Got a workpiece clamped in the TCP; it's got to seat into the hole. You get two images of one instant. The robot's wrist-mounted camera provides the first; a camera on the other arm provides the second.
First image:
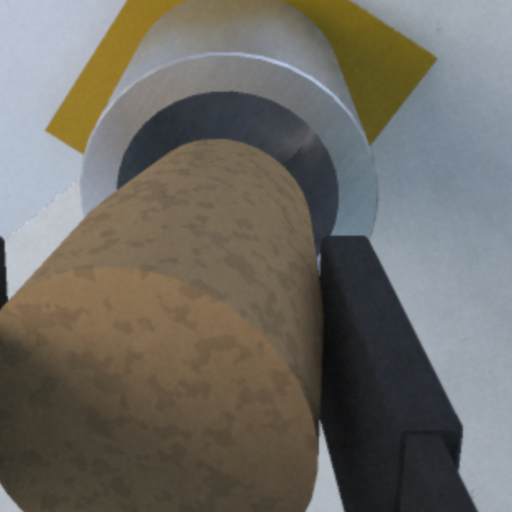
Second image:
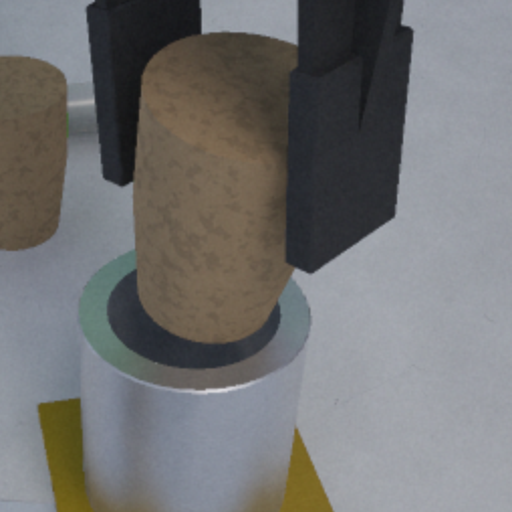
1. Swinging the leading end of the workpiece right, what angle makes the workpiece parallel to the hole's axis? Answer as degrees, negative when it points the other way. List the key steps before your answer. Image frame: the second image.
Leading end at [205, 292]
30 mm back along its center line: [233, 169]
If it were straight, that would be at [213, 157]
The difference has a component of 20.2 px right
At about 5.86 px/mm, that's 20.2 / 5.86 = 3.4 mm
Its rear end leans asin(3.4 / 30) = 7° that way, so its leading end points left
Answer: 7

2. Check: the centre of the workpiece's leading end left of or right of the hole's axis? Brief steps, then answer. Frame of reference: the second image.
Leading end at [205, 292], hole at [193, 309]
Gap along the axis ≈ 2.9 mm
Pushed straight in, it lands at [204, 304]
Its miss has a component of 10.7 px right
Scale that way ≈ 5.18 px/mm
Offset = 10.7 / 5.18 = 2.1 mm
Answer: right

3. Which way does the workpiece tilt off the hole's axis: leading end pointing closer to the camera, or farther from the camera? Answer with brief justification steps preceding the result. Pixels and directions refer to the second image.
If it were straight, the workpiece would be seen about 51° from end-on
It's seen about 45° from end-on
Its rear end leans 51 - 45 = 6° closer to the camera, so its leading end points farther from the camera
Answer: farther

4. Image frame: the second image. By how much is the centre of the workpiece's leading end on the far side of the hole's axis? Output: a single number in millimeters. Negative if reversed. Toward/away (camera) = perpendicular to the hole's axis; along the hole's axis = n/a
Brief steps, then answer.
The second image: leading end at [205, 292], hole at [193, 309]
The first image: leading end at [222, 221], hole at [226, 196]
Let g be the gap along the axis, d the offset away from the second image's camera, and s the offset to the right in the second image
s ≈ 2.1 mm
In the second image it looks 3.3 mm out along the axis: 0.76 g + 0.65 d = 3.3
In the first image it looks -0.3 mm across the axis (right is positive): 0.7 d - 0.72 s = -0.3
Solving: g = 2.9 mm, d = 1.7 mm
Answer: 1.7
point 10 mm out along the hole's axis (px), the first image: [224, 227]
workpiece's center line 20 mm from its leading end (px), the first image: [192, 292]
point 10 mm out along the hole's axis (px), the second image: [195, 268]
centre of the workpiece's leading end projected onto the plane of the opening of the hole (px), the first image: [223, 212]

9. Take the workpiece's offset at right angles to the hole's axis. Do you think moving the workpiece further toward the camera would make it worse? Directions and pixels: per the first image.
No
